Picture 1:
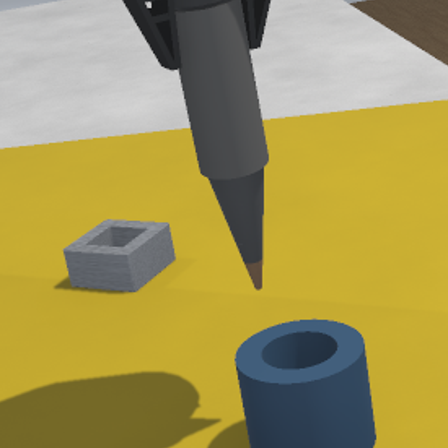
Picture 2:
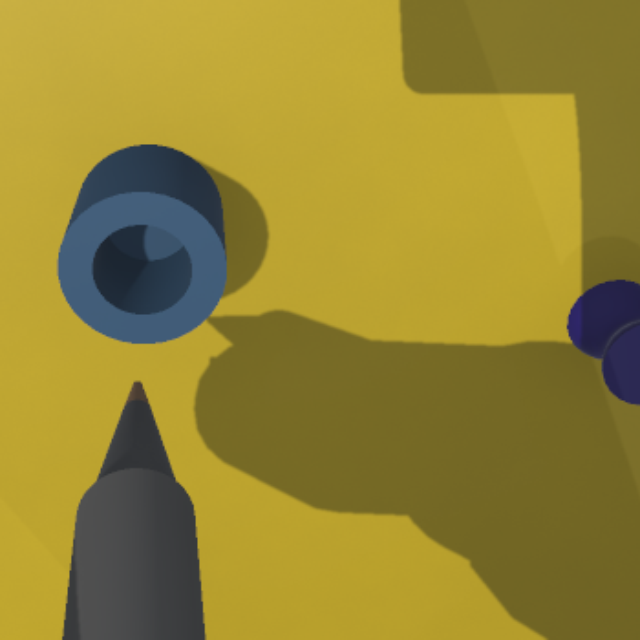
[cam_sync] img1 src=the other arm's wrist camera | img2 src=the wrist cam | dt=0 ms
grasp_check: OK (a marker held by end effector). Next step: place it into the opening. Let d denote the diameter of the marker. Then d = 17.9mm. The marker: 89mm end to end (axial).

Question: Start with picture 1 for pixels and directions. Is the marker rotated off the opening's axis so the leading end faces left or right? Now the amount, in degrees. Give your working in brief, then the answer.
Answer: Leading end at (258, 288)
50 mm back along its center line: (225, 116)
If it were straight, that would be at (229, 110)
The difference has a component of 5.2 px left
At about 4.01 px/mm, that's 5.2 / 4.01 = 1.3 mm
Its tail end leans asin(1.3 / 50) = 1° that way, so its leading end points right
So: 1 degree right

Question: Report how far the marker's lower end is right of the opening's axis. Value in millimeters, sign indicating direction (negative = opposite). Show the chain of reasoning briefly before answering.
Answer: Leading end at (258, 288), opening at (299, 349)
Gap along the axis ≈ 11.2 mm
Pushed straight in, it lands at (264, 325)
Its miss has a component of 30.3 px left
Scale that way ≈ 3.77 px/mm
Offset = 30.3 / 3.77 = 8.0 mm
So: -8.0

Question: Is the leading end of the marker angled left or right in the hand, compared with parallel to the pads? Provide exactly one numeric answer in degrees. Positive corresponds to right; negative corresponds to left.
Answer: 3

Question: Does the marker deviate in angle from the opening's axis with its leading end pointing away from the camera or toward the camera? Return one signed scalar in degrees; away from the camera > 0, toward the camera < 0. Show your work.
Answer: Leading end at (258, 288)
50 mm back along its center line: (225, 116)
If it were straight, that would be at (229, 110)
The difference has a component of 4.4 px toward the camera
At about 1.1 px/mm, that's 4.4 / 1.1 = 4.0 mm
Its tail end leans asin(4.0 / 50) = 5° that way, so its leading end points away from the camera
So: 5

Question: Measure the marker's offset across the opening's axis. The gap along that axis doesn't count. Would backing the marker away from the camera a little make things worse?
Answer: Yes

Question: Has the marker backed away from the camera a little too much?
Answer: Yes
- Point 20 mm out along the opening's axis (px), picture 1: (288, 280)
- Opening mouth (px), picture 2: (142, 270)
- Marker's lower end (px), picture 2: (137, 384)
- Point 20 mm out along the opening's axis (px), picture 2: (135, 323)
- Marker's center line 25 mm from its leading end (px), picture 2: (136, 468)
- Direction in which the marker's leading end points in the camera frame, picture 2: [-0.05, -0.27, 0.96]
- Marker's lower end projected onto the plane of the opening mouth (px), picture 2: (141, 352)
